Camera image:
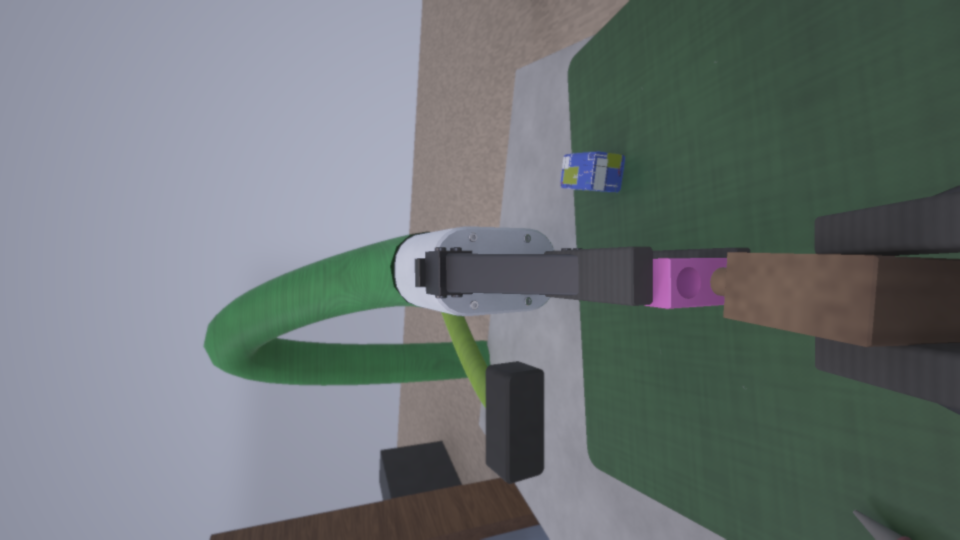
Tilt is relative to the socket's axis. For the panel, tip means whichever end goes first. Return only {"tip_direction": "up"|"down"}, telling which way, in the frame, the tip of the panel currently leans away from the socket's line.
{"tip_direction": "up"}
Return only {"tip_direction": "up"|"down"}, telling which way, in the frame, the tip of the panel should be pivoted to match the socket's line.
{"tip_direction": "down"}
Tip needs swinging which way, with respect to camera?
Toward the camera.
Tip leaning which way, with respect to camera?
Away from the camera.
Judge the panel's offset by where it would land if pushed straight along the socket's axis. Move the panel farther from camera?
No
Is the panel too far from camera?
Yes
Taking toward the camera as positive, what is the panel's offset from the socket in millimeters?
-5.0 mm
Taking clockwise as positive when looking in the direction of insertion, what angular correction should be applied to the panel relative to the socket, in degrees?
-2.0°
